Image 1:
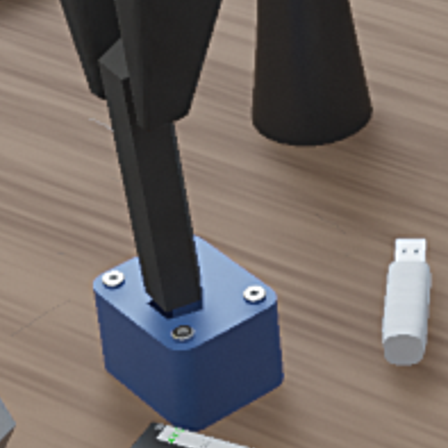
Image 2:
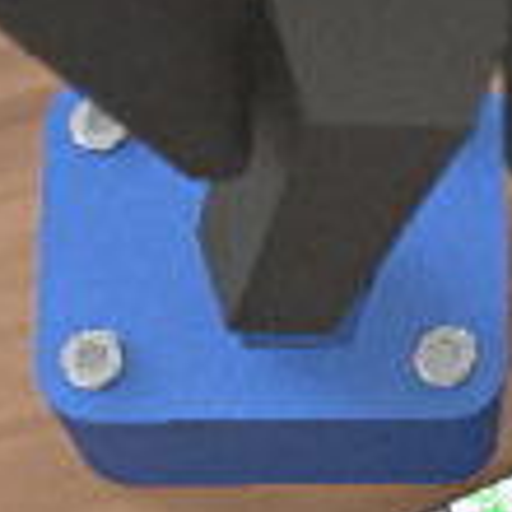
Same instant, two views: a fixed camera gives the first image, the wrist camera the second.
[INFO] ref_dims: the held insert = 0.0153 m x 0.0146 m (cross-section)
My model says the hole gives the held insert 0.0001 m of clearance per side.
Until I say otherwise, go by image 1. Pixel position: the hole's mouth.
(178,300)
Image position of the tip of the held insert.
(175,289)
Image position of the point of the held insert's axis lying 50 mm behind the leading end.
(150,152)
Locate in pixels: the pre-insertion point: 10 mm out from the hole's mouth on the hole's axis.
(174,269)
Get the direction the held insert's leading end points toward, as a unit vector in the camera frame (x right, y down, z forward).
[0.03, 0.76, 0.65]
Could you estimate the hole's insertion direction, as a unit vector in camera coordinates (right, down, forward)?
[0.03, 0.87, 0.49]
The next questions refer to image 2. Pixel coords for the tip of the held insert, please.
(281,262)
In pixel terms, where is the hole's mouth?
(298,277)
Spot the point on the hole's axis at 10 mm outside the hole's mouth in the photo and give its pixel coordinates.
(292,243)
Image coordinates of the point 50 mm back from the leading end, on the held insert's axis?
(337,138)
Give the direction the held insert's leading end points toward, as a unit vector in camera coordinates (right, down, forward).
[-0.14, -0.03, 0.99]
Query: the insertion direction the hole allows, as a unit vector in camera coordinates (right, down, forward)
[0.00, 0.10, 0.99]
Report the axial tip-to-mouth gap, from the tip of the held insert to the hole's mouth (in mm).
2.7 mm
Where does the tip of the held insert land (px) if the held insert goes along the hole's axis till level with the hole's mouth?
(282,271)
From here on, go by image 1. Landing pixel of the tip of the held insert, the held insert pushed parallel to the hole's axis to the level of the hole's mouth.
(176,297)
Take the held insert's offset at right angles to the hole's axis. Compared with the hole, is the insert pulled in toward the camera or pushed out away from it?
Pushed out
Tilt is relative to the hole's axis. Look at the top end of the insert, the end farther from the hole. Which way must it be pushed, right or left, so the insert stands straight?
Right
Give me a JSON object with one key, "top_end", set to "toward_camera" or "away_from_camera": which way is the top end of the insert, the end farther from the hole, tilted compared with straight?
{"top_end": "toward_camera"}
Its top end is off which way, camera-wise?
Toward the camera.
